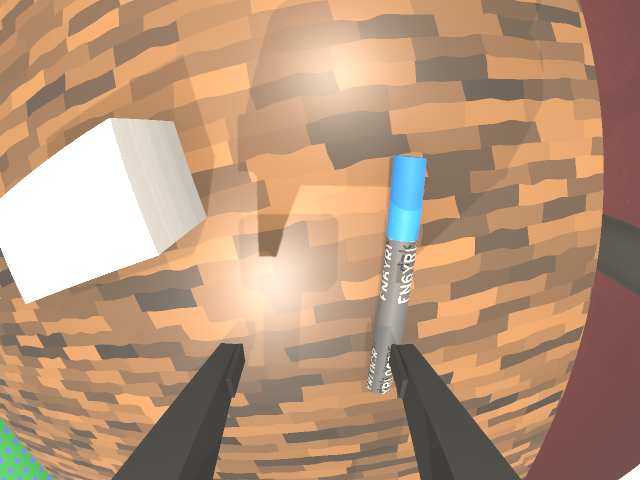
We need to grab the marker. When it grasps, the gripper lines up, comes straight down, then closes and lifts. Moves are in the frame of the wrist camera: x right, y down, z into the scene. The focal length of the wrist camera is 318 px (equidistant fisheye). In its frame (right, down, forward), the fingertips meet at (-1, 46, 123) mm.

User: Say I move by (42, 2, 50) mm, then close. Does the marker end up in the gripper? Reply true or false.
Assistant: true

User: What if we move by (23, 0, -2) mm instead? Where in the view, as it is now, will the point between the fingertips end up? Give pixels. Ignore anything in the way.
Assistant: (374, 355)

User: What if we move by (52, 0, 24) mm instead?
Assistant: (423, 333)

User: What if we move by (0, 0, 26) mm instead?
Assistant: (317, 335)

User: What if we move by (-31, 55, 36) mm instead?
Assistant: (262, 417)
